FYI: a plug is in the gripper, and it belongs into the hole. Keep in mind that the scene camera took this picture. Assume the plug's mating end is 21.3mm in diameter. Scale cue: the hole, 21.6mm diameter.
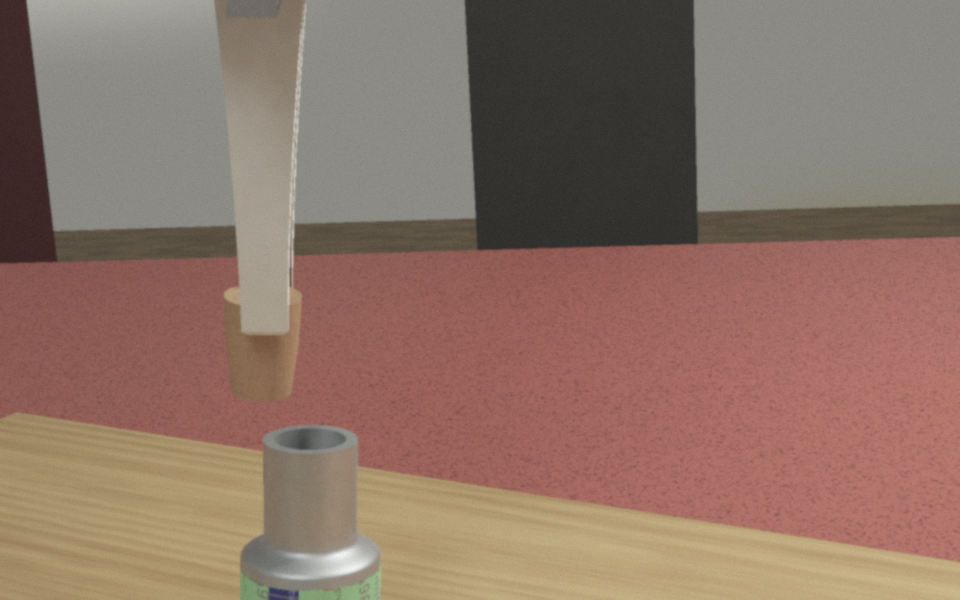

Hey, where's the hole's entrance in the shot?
x=310, y=438

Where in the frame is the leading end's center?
x=261, y=390

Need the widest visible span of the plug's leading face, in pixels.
60 px

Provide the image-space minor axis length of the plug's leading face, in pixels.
22 px

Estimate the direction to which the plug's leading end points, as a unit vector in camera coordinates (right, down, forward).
[-0.06, 0.95, 0.31]

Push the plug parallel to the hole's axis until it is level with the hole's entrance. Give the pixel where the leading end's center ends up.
x=261, y=438

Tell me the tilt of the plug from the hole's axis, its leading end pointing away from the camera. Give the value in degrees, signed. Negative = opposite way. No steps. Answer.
5.7

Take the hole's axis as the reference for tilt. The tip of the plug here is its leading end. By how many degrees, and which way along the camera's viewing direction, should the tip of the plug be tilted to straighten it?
5.7° toward the camera

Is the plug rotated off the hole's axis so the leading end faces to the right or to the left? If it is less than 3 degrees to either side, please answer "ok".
ok

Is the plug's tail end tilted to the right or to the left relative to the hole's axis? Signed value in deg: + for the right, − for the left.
1.4
